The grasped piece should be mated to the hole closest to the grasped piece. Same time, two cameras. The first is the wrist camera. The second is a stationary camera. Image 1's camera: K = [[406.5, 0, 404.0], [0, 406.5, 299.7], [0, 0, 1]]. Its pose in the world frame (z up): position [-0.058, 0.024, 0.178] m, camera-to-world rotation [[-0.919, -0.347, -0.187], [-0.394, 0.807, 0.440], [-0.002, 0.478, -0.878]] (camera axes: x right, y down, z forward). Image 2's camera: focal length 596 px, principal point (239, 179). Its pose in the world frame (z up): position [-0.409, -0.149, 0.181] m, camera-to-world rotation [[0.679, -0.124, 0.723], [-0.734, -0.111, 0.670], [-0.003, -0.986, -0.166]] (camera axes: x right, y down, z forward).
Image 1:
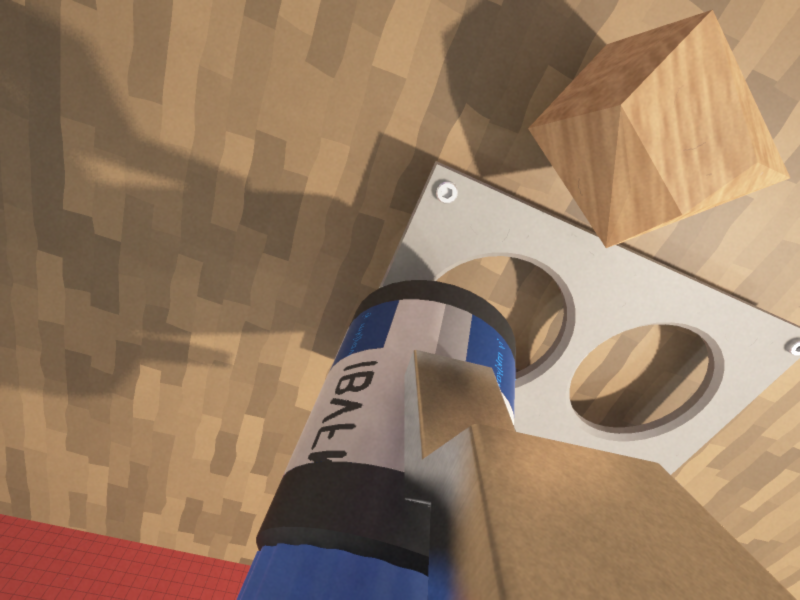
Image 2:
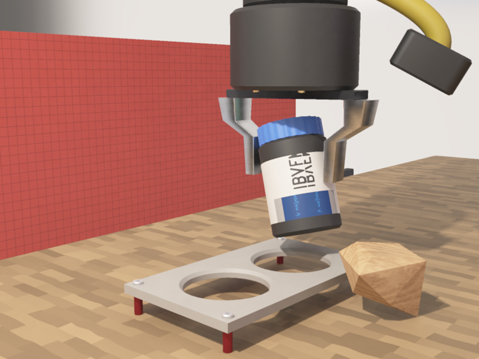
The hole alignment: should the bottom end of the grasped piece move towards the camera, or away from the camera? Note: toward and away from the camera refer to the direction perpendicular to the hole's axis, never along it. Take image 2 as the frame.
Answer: towards
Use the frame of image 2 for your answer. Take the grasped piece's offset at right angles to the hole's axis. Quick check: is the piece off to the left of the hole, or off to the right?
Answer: It's off to the right.
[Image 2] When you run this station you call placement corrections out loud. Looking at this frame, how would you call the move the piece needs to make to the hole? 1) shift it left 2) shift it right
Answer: 1
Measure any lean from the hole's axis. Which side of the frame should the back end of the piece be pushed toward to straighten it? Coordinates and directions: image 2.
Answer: Right
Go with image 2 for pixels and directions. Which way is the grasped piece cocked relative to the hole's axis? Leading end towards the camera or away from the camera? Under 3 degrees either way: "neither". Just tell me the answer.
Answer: towards
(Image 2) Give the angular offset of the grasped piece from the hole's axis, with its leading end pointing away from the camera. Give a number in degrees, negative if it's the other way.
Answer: -16
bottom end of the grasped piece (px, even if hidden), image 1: (432, 338)
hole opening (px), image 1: (491, 329)
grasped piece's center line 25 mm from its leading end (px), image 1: (415, 411)
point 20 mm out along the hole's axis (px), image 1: (504, 367)
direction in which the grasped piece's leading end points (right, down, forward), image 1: [0.22, -0.66, 0.72]
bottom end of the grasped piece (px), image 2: (307, 232)
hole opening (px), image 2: (292, 259)
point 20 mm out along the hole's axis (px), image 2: (292, 229)
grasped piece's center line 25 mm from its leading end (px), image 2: (301, 196)
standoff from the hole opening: 1.3 cm
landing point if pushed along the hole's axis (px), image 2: (307, 251)
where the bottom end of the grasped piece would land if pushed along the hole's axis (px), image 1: (430, 315)
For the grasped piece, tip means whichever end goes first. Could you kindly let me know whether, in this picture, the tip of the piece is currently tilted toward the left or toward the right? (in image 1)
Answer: The tip is tilted toward the right.
